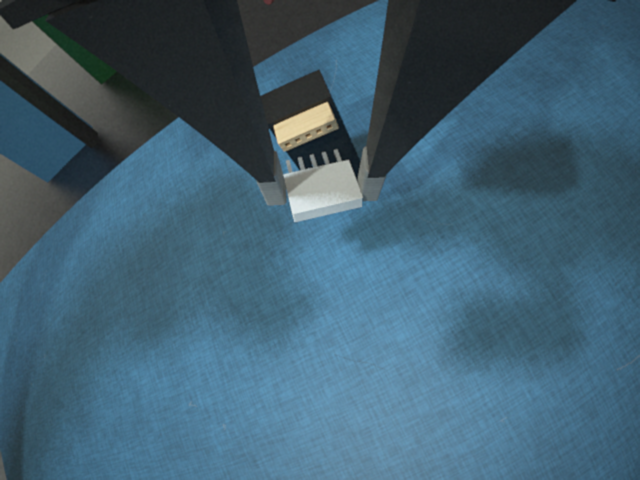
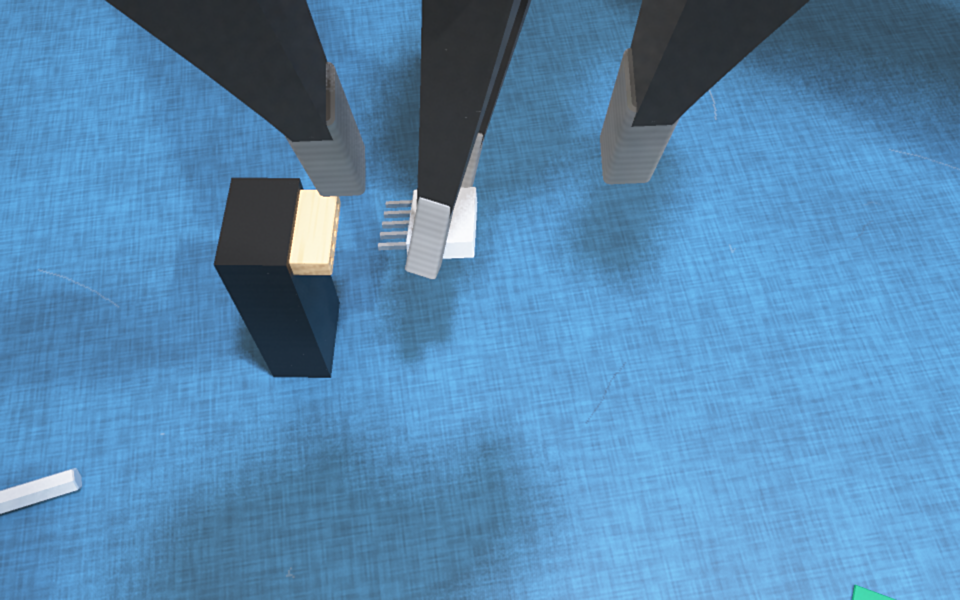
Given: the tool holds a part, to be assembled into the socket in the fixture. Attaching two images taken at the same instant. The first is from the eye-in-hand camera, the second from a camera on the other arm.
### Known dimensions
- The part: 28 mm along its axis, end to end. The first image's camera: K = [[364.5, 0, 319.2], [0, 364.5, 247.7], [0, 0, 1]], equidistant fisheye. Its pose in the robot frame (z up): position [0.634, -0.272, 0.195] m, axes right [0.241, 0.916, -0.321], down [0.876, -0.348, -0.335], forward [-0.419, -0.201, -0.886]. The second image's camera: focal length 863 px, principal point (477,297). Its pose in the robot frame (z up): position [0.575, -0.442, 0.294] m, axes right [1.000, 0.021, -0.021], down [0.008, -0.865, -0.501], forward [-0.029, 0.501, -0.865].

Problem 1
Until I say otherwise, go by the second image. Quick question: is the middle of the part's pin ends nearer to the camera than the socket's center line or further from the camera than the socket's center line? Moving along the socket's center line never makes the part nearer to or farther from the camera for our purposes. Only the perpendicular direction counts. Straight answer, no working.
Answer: Nearer
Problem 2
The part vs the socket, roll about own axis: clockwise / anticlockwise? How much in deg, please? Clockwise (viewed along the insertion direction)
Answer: Clockwise, 16.3°
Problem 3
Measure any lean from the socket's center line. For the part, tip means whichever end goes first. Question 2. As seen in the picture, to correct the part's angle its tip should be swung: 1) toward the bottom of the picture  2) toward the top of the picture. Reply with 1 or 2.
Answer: 2
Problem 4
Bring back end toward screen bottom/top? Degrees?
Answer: Toward screen bottom, 2.7°
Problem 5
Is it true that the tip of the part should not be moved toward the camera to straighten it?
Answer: No
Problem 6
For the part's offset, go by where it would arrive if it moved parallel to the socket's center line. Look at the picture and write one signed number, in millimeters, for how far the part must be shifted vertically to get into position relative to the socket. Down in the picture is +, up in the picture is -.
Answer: +2.1 mm
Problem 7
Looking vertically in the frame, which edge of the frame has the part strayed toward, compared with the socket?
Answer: The top edge
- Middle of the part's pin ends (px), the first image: (311,156)
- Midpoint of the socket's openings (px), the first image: (308,135)
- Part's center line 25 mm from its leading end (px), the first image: (326,202)
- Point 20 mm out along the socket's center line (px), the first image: (319,169)
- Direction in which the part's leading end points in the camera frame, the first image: [-0.23, -0.85, 0.48]
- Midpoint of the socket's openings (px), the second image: (334,231)
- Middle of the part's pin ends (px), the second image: (382,225)
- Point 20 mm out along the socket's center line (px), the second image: (398,232)
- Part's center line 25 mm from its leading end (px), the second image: (463,221)
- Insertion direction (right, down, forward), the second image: [-1.00, -0.01, 0.03]
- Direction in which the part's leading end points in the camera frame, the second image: [-1.00, 0.04, 0.08]
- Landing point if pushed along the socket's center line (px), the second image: (332,224)
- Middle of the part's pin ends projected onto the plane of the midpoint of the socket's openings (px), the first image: (303,130)
